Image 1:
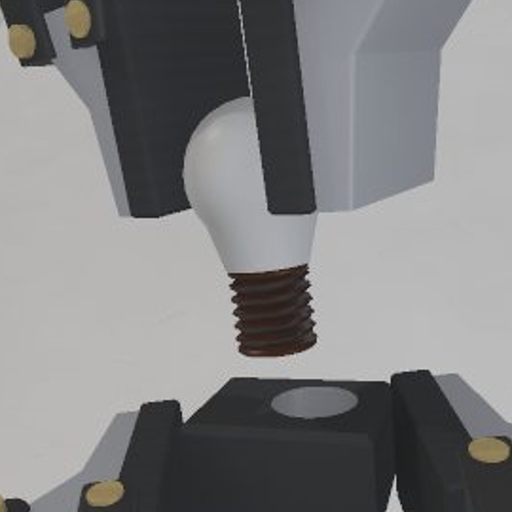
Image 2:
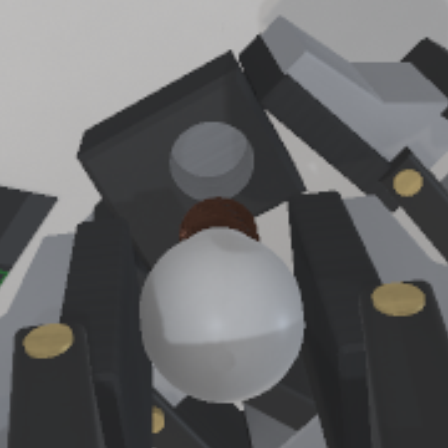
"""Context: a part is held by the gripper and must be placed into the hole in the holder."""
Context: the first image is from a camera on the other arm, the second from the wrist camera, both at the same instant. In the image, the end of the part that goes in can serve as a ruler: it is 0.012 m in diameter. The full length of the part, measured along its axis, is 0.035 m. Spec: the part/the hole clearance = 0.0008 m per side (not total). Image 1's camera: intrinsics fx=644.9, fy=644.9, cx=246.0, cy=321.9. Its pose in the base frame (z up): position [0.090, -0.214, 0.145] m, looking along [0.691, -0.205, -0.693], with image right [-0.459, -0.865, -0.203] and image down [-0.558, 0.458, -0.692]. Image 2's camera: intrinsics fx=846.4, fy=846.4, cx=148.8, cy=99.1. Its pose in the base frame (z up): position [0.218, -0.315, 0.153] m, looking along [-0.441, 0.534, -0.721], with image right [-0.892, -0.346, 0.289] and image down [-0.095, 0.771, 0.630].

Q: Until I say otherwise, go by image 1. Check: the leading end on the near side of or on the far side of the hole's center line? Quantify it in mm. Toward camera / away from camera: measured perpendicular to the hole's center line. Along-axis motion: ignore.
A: 5.5 mm to the near side
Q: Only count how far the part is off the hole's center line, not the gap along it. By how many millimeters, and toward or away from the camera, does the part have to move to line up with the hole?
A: 5.5 mm away from the camera.
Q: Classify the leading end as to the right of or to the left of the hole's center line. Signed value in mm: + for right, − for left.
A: -4.9
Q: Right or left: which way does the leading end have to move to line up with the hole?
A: right
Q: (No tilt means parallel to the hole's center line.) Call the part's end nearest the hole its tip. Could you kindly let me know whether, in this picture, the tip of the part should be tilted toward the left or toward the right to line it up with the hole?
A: The tip should be tilted toward the left.
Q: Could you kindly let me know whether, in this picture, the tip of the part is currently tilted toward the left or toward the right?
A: The tip is tilted toward the right.
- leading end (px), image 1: (277, 347)
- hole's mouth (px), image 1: (314, 401)
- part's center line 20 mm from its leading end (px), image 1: (260, 209)
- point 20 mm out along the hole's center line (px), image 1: (305, 275)
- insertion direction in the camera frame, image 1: [0.09, 0.97, 0.24]
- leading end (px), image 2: (218, 232)
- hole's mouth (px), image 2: (211, 162)
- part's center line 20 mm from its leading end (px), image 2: (220, 296)
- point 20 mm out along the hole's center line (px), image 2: (219, 208)
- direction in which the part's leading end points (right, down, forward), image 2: [0.07, -0.26, 0.96]
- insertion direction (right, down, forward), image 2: [0.02, -0.25, 0.97]
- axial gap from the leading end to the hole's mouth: 10.8 mm
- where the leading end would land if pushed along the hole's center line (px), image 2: (214, 205)
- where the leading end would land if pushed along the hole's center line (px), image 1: (283, 416)
